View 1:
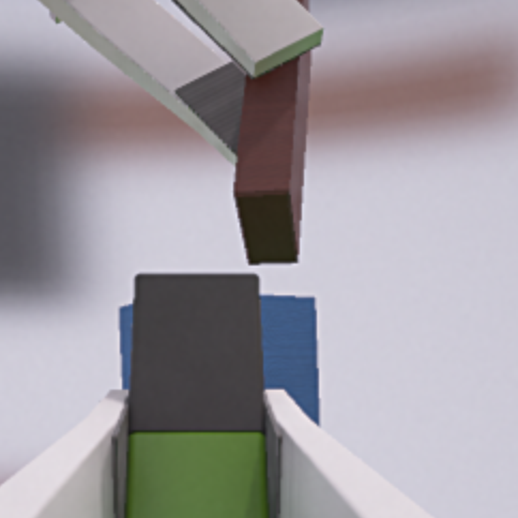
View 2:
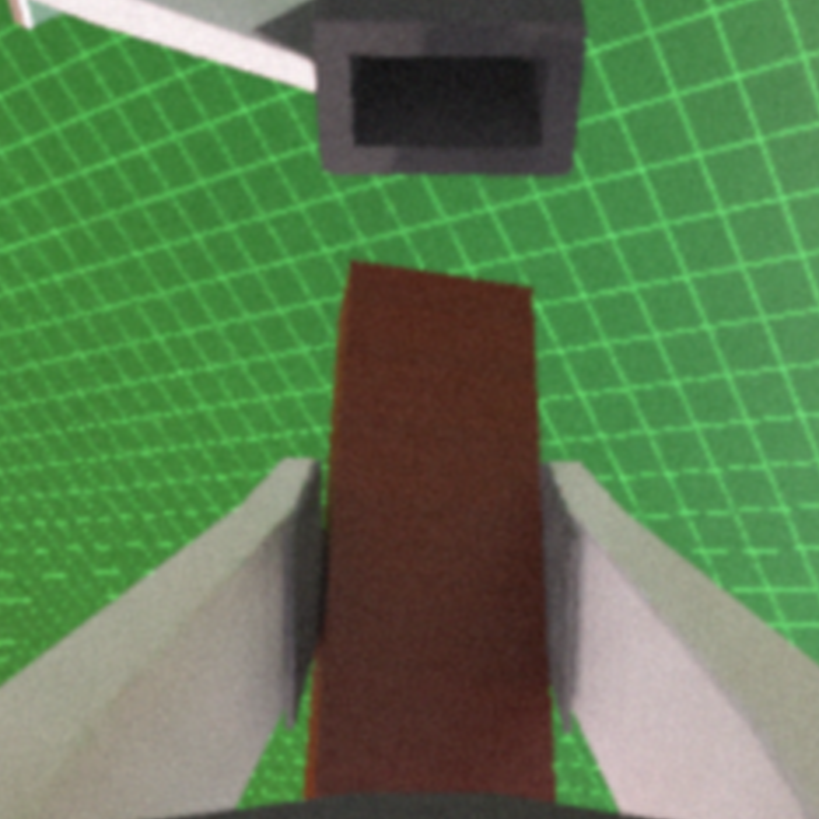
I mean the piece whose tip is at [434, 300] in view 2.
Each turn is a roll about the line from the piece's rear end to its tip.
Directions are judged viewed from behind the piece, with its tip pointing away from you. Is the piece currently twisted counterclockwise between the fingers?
no

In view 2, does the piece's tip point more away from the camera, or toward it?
away
